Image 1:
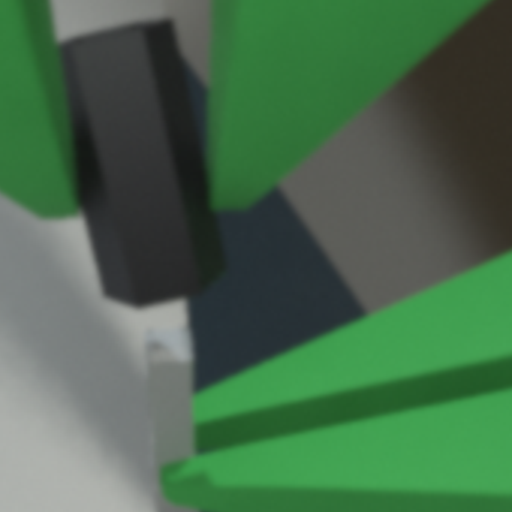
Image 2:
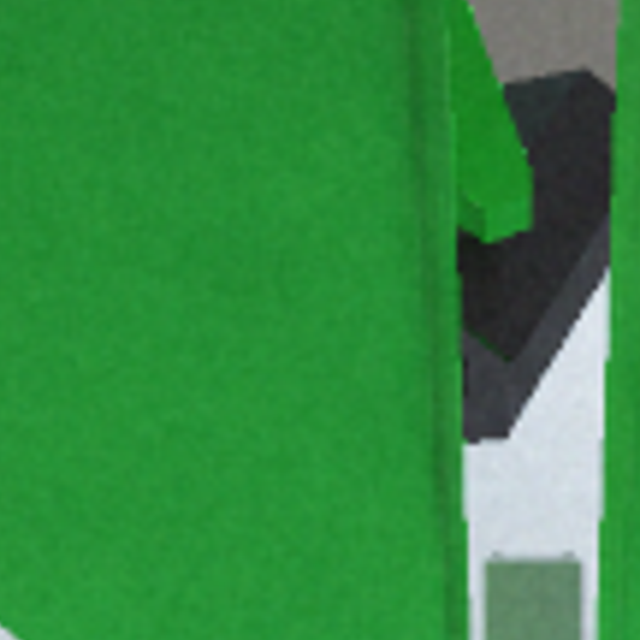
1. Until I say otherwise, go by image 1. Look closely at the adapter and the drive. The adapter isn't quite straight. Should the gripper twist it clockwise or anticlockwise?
clockwise

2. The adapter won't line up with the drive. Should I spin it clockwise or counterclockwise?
Spin it 4° clockwise.

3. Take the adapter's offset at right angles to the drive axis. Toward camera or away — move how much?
8 mm away from the camera.

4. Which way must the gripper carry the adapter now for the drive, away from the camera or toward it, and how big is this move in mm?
Away from the camera, 8 mm.

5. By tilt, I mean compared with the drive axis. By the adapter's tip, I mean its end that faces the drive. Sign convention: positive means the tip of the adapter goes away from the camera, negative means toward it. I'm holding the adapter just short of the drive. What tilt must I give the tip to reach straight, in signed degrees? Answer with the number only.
21

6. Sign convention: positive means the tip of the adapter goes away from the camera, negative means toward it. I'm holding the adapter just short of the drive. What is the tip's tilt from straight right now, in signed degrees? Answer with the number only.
-21

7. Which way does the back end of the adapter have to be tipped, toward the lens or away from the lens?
Toward the lens

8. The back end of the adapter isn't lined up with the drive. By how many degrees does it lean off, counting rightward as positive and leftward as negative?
-10°

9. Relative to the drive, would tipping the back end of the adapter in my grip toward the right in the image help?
Yes
